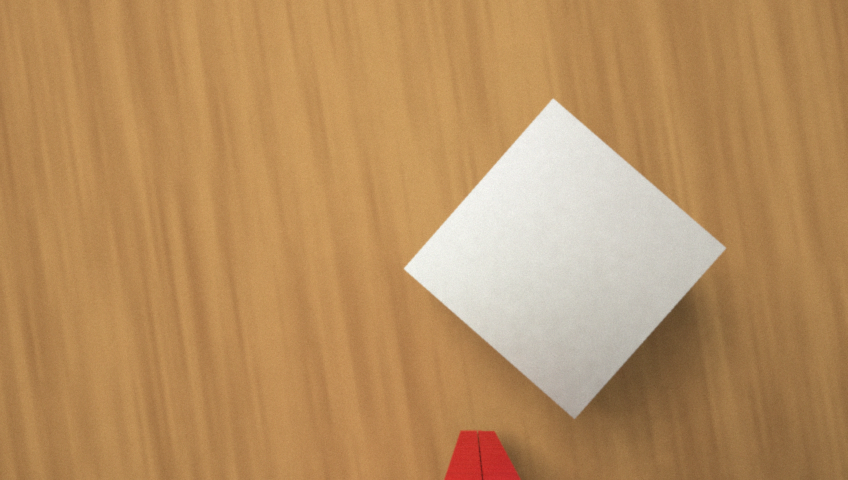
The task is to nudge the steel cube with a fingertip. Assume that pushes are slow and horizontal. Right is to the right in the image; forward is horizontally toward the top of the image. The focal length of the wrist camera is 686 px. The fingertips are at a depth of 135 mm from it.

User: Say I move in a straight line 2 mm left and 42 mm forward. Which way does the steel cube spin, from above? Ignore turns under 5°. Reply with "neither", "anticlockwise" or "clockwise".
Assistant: clockwise

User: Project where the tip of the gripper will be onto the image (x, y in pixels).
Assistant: (468, 248)

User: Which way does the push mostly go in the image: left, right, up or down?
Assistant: up

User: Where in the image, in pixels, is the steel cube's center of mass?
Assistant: (547, 256)
